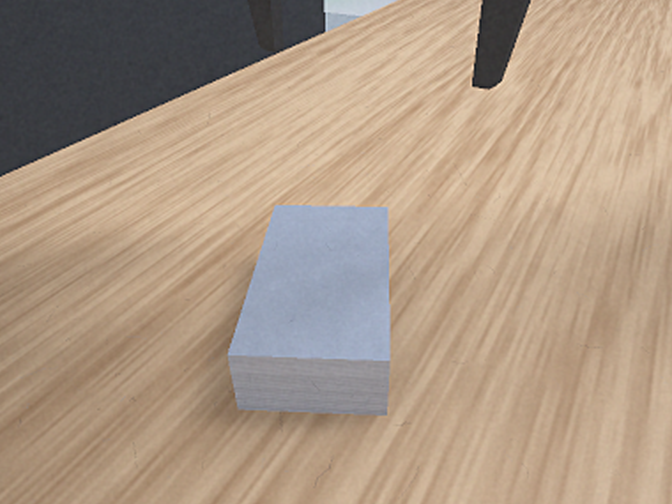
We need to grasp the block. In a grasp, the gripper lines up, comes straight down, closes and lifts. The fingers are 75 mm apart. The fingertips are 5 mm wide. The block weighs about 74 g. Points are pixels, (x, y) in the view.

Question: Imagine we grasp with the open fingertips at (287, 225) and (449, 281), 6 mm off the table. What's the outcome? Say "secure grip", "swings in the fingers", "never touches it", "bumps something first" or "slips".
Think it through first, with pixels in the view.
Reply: Way in: clear.
The fingers overlap it by 17 mm from their tips.
They meet a corner or a slope.
That's too steep for friction to hold.
Answer: slips
